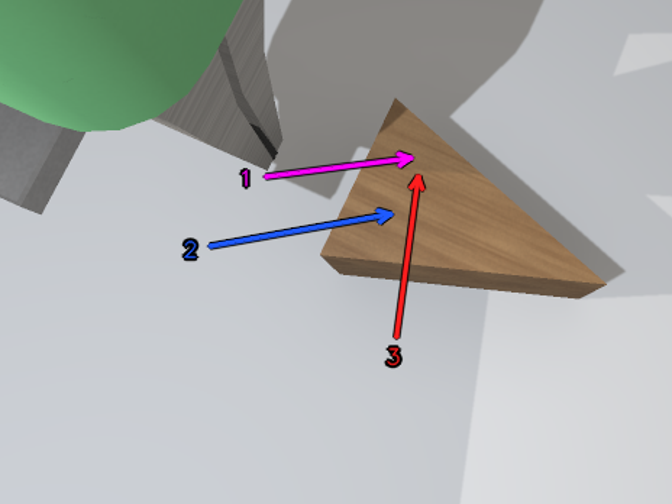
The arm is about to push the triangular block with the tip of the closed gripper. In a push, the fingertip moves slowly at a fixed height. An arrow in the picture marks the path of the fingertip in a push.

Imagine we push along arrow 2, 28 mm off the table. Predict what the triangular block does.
It slides along with almost no turn.
